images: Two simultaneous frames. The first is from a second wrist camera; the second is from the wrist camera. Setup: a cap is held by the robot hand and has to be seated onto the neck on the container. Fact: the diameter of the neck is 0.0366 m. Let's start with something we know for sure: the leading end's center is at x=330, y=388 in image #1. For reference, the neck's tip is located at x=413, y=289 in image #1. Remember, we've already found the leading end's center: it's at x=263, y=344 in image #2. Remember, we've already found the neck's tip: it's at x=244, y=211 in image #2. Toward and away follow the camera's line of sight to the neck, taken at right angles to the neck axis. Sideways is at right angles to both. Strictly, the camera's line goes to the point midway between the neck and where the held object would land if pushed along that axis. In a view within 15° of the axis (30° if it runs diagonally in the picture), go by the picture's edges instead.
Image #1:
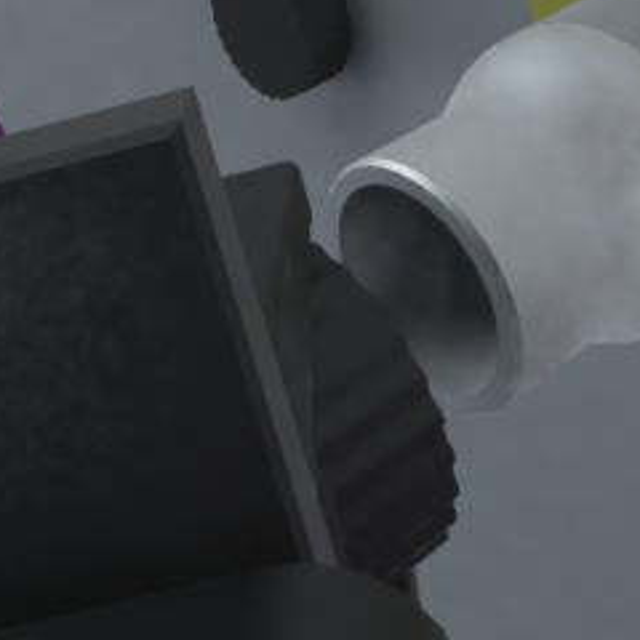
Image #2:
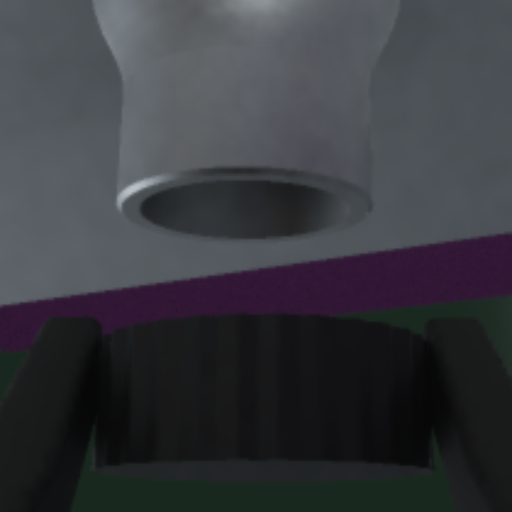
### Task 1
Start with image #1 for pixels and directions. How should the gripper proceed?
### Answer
Move the cap 4.6 mm up in the image and 2.7 mm away from the camera. Then slide it straight on.
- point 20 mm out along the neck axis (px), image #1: x=295, y=364
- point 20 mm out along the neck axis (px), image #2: x=243, y=358
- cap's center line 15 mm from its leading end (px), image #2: x=263, y=469
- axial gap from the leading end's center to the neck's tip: 19.0 mm
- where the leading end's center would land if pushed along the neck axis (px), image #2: x=263, y=202
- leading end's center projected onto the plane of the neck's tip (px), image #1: x=442, y=314
